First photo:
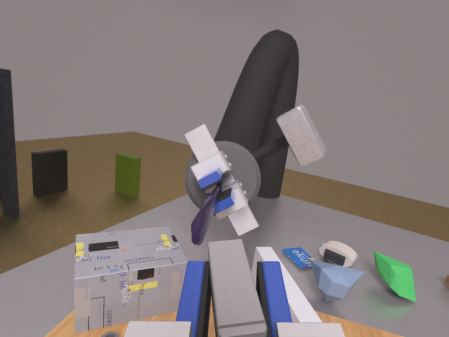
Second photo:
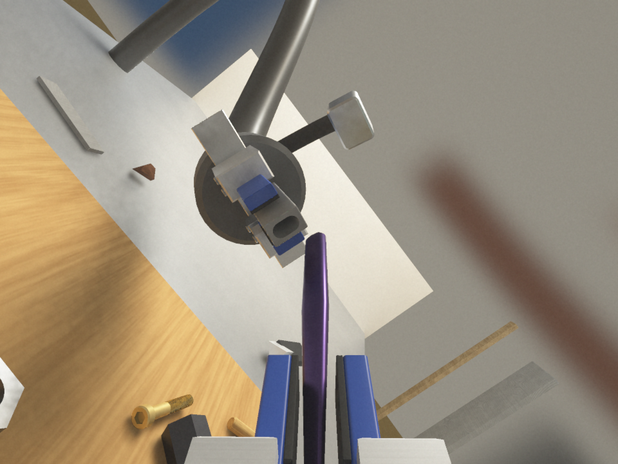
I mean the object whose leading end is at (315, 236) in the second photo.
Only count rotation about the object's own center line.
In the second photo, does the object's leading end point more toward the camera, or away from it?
away

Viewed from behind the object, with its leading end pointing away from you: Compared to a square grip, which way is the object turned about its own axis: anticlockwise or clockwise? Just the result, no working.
anticlockwise

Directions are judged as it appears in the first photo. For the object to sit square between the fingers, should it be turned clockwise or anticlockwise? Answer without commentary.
anticlockwise

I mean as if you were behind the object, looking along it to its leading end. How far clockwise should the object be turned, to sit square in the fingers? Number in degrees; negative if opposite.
27

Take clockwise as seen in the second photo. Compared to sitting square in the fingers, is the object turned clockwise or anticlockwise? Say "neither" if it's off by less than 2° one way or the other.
anticlockwise
